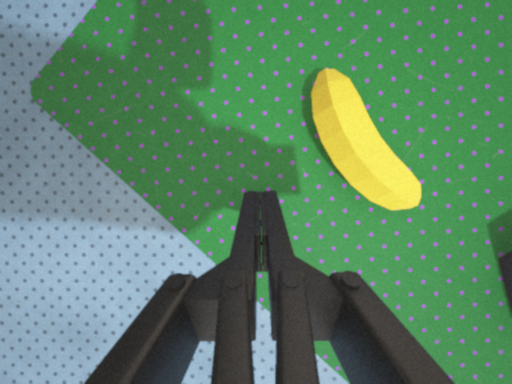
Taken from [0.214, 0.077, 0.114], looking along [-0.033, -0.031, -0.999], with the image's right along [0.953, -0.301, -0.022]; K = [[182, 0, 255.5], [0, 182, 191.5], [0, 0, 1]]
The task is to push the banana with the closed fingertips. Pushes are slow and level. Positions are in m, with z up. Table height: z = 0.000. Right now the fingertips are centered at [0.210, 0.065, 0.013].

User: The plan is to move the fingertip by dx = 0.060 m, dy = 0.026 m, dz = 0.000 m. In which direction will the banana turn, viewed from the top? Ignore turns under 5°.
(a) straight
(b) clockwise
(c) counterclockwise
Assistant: b
